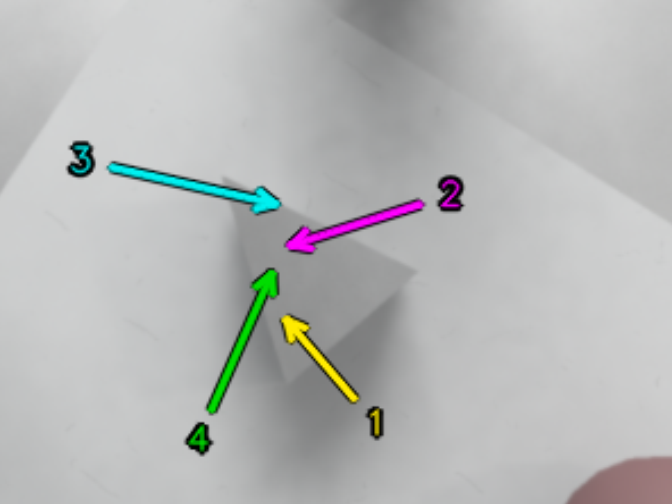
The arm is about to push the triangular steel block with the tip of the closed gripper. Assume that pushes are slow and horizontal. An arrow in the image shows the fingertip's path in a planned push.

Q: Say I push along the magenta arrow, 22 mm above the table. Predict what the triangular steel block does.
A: It slides, and turns counterclockwise by about 15° (seen from above).
